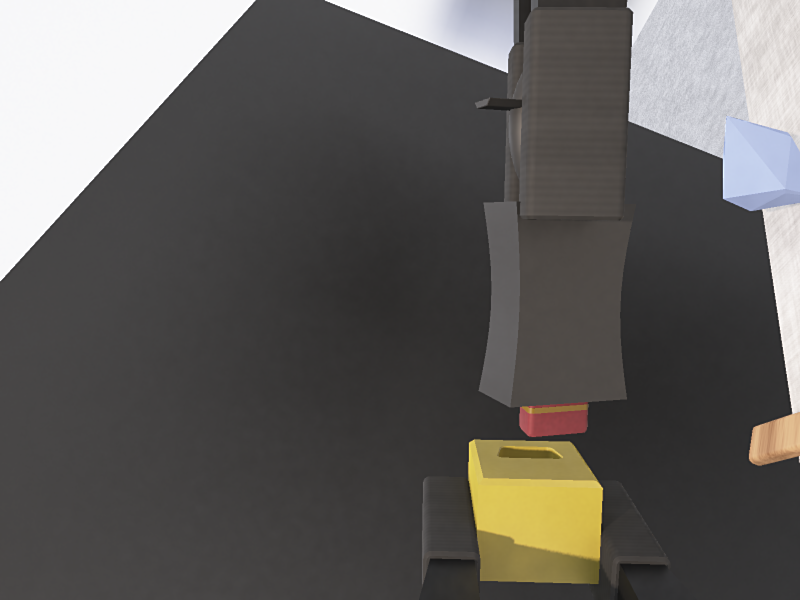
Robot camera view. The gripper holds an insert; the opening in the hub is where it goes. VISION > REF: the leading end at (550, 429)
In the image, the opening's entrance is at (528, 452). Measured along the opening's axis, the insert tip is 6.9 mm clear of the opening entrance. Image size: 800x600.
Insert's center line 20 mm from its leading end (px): (554, 302)
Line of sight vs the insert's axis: 75°
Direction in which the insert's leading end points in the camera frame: [-0.01, 0.99, 0.11]
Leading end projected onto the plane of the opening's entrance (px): (548, 472)
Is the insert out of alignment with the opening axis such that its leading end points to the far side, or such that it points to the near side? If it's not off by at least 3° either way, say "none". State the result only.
none
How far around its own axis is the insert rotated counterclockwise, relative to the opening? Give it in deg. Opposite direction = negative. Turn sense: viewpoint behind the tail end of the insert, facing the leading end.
20
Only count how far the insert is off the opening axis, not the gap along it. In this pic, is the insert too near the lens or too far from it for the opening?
Too near
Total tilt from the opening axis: 0°
